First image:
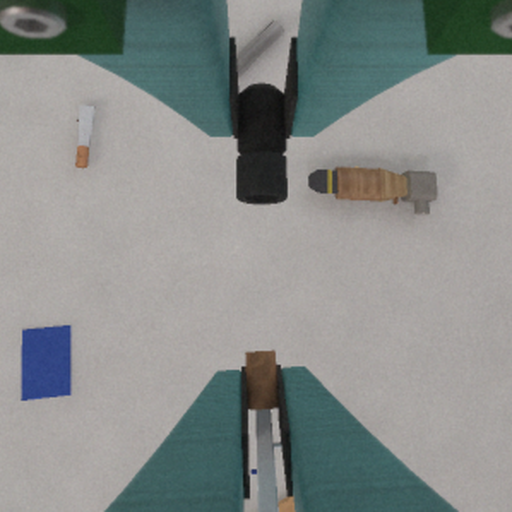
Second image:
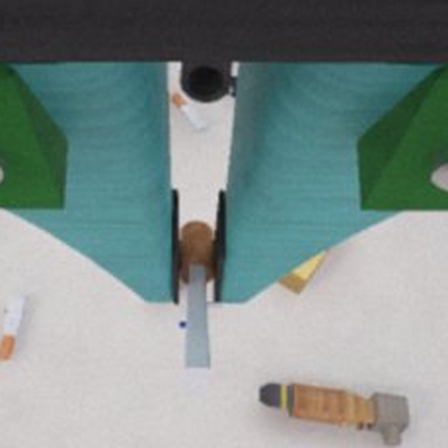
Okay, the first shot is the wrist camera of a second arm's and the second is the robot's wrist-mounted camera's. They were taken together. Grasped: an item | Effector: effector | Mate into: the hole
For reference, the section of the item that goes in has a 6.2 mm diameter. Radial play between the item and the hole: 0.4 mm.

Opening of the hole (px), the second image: [205, 82]
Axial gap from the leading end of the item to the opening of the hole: 28.4 mm
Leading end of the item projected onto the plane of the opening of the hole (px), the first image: [259, 212]
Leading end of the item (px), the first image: [260, 351]
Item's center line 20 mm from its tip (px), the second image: [196, 317]
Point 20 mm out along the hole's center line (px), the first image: [262, 303]

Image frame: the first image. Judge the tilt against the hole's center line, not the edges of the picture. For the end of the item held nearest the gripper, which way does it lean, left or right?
right
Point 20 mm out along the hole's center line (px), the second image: [201, 149]
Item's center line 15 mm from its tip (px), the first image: [264, 433]

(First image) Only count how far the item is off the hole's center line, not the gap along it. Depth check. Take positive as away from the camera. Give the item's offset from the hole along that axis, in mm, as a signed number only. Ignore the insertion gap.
+12.5

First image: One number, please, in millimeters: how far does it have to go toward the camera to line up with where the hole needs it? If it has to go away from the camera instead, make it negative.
+12.5 mm
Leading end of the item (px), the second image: [196, 231]

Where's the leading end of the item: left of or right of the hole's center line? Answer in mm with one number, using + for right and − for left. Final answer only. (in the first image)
-0.5

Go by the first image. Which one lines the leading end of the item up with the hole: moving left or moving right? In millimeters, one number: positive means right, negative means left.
0.5
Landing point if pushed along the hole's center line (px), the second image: [202, 133]
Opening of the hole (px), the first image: [262, 199]
